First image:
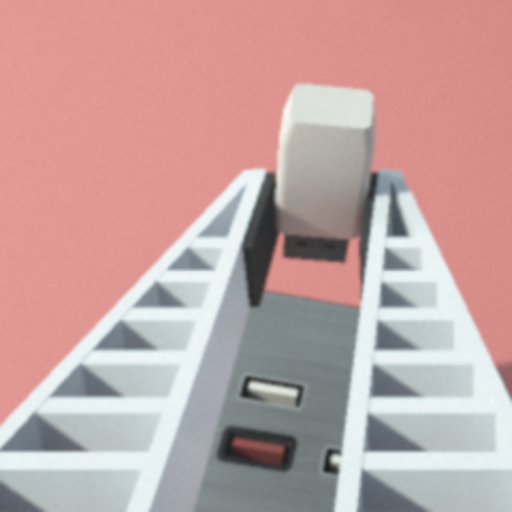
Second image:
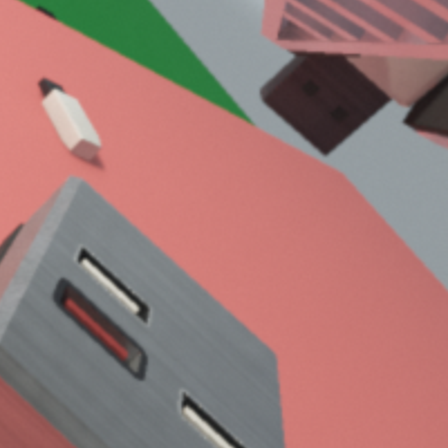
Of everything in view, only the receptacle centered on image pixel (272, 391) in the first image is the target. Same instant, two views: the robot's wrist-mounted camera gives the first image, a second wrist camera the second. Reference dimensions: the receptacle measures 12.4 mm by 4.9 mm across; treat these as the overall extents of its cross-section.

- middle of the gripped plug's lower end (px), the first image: [315, 251]
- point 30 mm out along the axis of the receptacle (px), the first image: [275, 310]
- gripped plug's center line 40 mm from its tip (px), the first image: [330, 117]
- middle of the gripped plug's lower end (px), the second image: [291, 123]
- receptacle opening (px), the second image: [113, 284]
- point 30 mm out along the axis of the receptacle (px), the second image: [275, 128]
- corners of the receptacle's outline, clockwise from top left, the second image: [82, 245], [150, 308], [146, 325], [75, 260]
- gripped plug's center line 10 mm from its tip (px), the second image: [346, 73]
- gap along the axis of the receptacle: 29.7 mm
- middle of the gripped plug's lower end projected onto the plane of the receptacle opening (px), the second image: [147, 262]
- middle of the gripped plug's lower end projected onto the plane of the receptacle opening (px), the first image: [308, 332]

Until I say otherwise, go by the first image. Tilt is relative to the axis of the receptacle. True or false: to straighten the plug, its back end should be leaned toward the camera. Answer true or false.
false

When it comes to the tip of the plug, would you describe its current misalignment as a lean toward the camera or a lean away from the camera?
Away

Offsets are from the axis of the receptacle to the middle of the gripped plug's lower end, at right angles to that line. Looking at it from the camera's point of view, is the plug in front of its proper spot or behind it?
behind

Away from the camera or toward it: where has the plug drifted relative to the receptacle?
Away from it

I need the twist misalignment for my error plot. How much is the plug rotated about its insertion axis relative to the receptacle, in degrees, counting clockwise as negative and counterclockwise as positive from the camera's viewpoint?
7°
